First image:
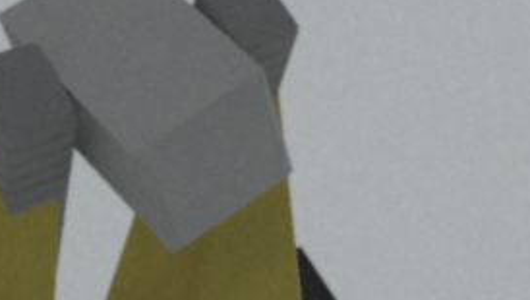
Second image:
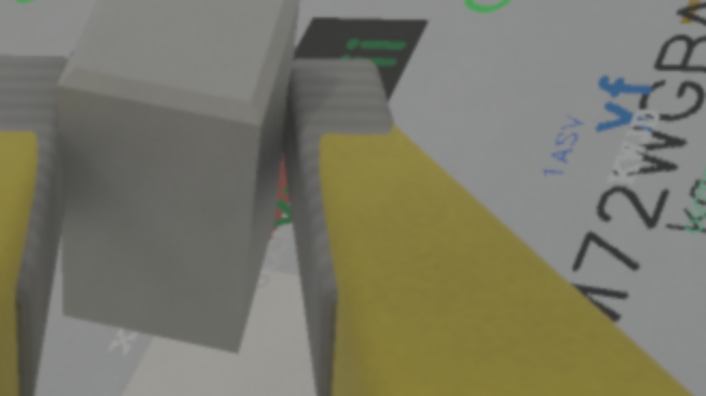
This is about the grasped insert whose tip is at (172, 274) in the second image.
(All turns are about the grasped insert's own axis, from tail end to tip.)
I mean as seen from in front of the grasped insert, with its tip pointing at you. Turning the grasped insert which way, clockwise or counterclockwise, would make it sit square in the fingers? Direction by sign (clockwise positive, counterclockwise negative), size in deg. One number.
+13.8

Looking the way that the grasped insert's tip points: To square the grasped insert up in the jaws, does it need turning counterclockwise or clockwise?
counterclockwise

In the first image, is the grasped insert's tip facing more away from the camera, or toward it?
toward

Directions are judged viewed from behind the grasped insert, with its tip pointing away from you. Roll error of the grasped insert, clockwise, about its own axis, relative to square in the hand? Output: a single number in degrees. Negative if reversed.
+13.8
